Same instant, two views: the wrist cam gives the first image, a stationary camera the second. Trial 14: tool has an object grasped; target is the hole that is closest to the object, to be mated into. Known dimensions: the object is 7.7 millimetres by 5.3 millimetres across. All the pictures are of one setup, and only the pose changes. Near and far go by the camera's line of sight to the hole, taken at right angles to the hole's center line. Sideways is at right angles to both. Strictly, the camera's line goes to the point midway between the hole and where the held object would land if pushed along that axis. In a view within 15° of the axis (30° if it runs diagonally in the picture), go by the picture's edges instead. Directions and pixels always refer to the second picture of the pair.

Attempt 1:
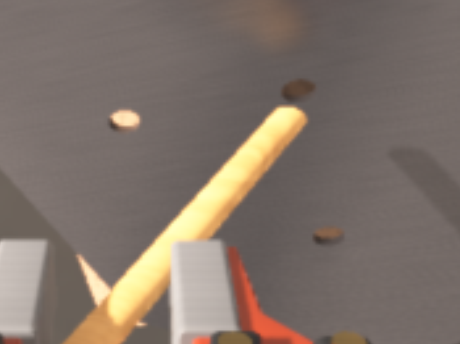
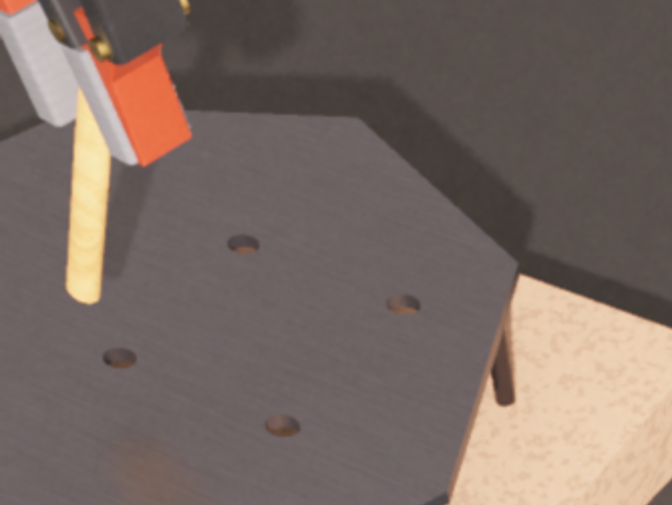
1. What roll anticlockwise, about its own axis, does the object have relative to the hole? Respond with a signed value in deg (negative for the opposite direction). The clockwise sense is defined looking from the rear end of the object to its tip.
-1.8
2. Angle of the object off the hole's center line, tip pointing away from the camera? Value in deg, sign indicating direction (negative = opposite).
17.3
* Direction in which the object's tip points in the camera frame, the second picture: [-0.23, 0.55, 0.80]

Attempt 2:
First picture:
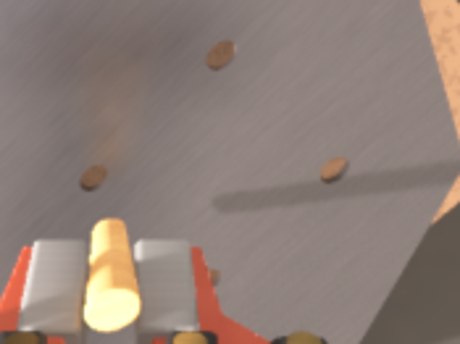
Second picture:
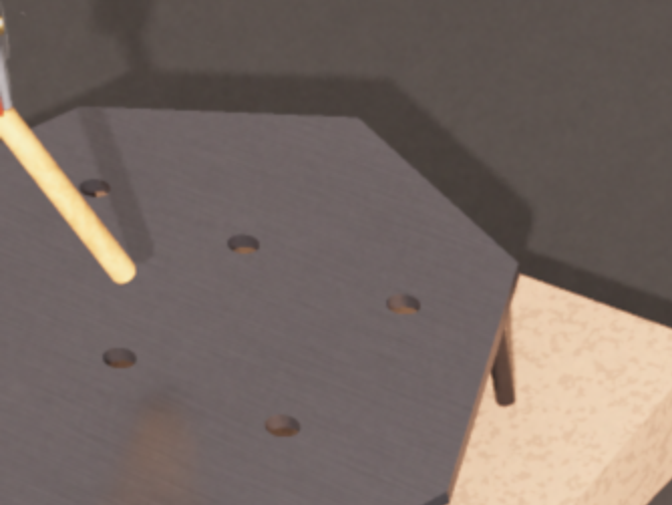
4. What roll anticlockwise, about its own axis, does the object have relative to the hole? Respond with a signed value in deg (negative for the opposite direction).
-26.1
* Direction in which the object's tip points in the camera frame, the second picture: [0.38, 0.64, 0.67]

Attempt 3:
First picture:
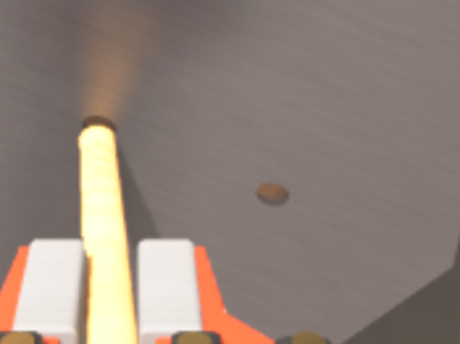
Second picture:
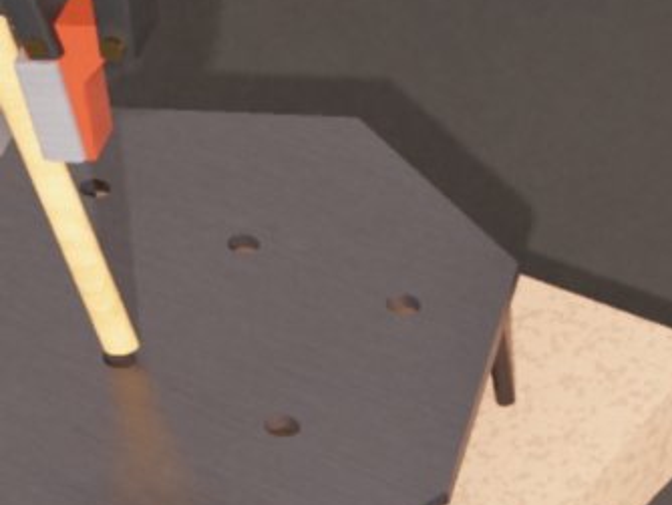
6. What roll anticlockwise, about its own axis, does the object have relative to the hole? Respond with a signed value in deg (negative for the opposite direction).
23.0
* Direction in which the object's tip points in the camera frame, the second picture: [0.15, 0.71, 0.69]

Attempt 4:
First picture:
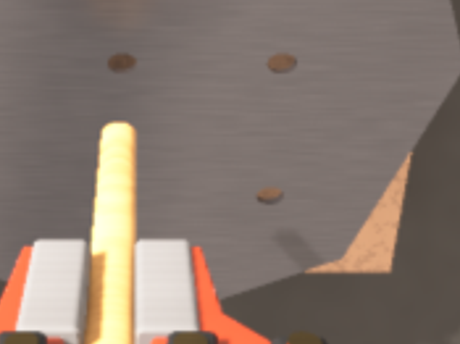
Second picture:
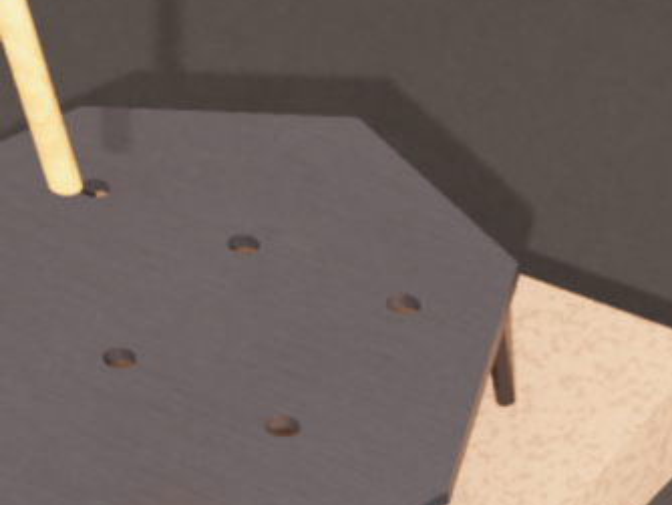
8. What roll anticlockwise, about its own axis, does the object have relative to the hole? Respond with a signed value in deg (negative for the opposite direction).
0.0
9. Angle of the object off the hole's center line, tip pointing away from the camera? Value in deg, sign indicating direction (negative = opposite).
0.0
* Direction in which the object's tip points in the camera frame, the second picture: [0.08, 0.72, 0.69]
